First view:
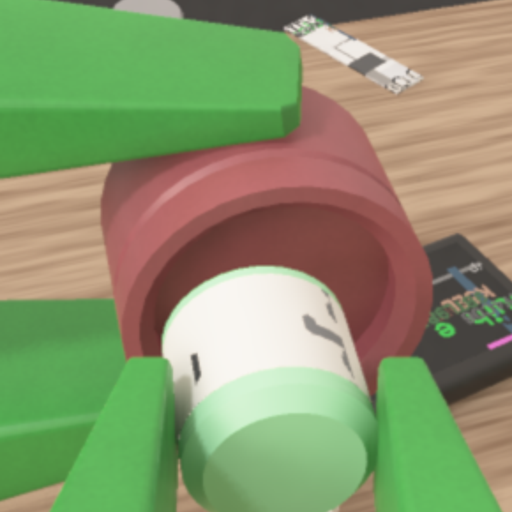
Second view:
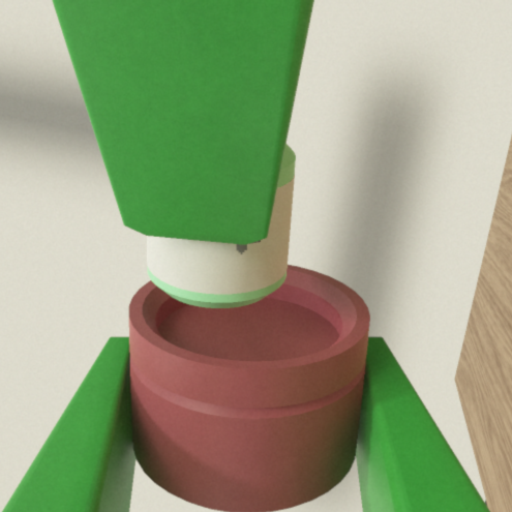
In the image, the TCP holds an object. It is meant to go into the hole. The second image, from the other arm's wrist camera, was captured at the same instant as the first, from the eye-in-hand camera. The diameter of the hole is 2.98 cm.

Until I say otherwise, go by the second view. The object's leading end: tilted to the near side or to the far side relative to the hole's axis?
far side
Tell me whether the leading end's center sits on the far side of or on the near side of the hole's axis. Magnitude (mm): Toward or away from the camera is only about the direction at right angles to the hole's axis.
4.0 mm to the near side
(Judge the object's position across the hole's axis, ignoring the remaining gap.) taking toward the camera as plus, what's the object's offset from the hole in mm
+4.0 mm
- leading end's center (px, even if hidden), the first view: [251, 327]
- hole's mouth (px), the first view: [279, 319]
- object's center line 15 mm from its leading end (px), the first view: [273, 421]
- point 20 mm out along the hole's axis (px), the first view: [318, 435]
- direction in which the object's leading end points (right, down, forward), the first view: [-0.15, -0.63, 0.76]
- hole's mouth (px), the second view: [249, 306]
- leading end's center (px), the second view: [216, 281]
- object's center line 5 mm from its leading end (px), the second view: [217, 251]
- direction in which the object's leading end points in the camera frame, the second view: [-0.05, 0.90, 0.43]
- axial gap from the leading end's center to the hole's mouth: 6.1 mm
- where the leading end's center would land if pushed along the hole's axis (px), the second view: [216, 317]
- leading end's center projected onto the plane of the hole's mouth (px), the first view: [241, 294]
